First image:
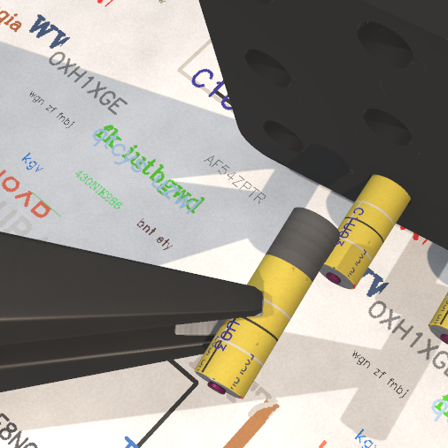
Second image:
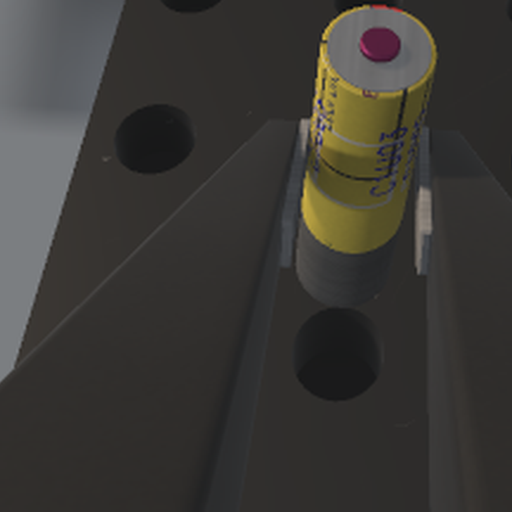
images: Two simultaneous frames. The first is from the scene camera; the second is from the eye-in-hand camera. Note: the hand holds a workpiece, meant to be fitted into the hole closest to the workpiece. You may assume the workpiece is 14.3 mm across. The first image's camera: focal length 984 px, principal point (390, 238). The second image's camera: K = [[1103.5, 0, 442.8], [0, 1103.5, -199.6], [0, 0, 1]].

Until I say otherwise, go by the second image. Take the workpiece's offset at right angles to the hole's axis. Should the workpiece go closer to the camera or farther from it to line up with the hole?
Farther

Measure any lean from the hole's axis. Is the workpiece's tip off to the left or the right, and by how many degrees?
The left, 3°

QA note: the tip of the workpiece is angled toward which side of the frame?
Left

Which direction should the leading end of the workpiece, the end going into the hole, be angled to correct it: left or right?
right
